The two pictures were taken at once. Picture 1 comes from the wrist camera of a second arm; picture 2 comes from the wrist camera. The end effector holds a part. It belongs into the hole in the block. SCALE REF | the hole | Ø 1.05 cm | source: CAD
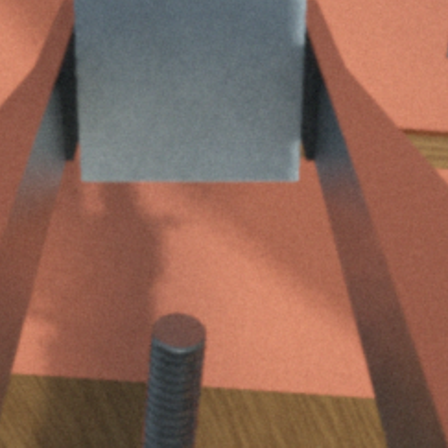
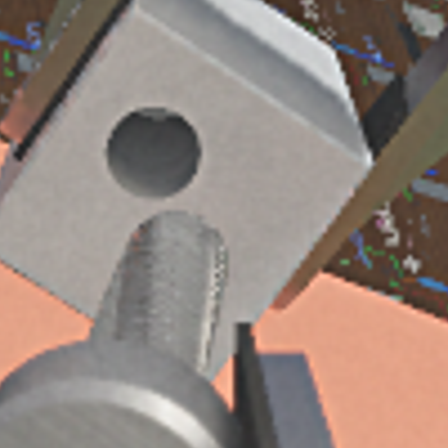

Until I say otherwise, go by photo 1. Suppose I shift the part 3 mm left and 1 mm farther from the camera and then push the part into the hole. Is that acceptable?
No. Swing the part's back end 5° right, pivoting on its tip. Then make that move, and slide it straight in.
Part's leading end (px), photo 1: [179, 329]
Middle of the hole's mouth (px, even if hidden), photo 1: [159, 146]
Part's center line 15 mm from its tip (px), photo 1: [172, 400]
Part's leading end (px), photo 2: [176, 259]
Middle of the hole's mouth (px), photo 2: [153, 153]
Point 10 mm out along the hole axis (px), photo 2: [151, 177]
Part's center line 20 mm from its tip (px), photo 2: [157, 319]
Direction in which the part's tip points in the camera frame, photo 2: [0.15, -0.30, 0.94]
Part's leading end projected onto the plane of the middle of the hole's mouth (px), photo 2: [179, 166]
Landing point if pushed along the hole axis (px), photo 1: [178, 147]
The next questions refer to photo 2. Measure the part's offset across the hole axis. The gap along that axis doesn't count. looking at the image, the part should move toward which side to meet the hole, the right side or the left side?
the left side
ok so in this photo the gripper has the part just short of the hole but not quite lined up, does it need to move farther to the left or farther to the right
farther to the left
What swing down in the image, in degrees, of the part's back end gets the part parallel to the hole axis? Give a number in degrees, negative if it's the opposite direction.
+3
